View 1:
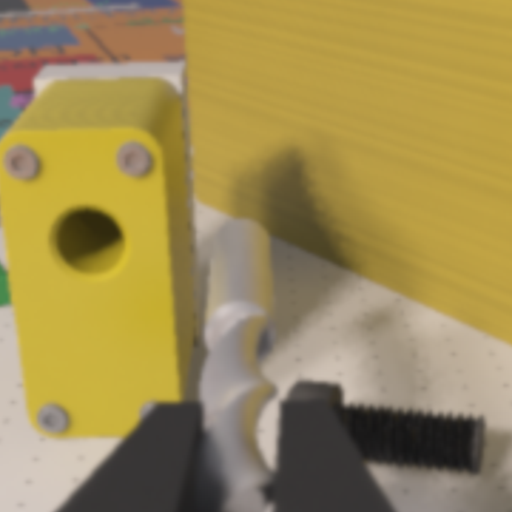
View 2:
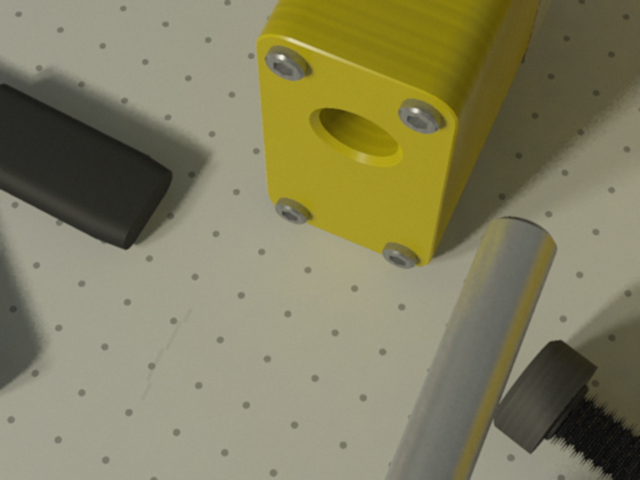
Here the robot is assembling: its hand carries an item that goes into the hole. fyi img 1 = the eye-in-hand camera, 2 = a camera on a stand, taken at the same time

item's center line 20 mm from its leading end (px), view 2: (479, 347)
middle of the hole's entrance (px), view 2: (355, 138)
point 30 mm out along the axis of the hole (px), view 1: (65, 299)
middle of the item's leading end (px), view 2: (524, 232)
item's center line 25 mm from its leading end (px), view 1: (241, 288)
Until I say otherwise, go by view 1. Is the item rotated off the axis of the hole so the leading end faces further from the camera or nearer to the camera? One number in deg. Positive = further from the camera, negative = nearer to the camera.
2
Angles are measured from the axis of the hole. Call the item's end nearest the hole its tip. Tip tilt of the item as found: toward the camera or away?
As found, the tip is tilted 2° away from the camera.
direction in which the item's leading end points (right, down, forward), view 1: [-0.03, -0.43, 0.90]
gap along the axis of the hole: 0.004 m
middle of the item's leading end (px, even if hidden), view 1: (241, 245)
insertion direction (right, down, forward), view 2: [0.41, -0.84, 0.35]
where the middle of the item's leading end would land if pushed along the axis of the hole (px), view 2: (534, 209)
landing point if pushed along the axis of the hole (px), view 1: (242, 238)
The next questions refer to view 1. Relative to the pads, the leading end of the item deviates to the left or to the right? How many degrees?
3 degrees left
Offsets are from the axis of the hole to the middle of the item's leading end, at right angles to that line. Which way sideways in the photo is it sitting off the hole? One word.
right
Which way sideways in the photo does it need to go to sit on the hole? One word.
left
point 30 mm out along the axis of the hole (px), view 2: (274, 303)
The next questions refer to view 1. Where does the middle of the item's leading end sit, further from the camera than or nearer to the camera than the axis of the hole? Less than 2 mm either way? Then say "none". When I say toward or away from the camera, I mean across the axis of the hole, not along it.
nearer
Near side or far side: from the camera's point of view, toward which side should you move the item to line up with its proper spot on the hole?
Far side
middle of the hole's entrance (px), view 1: (89, 243)
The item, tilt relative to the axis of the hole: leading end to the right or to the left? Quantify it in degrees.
1 degree left
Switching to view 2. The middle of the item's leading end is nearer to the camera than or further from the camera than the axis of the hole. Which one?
nearer
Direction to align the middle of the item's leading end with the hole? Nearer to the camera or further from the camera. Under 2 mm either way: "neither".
further
